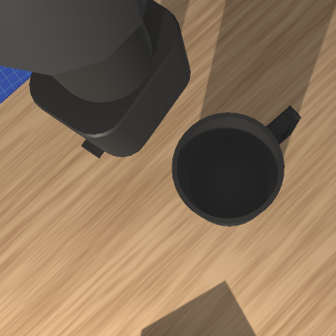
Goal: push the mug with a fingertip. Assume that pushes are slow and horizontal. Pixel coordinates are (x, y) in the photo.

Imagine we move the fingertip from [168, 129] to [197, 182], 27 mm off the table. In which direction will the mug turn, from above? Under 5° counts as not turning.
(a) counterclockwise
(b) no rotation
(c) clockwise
a
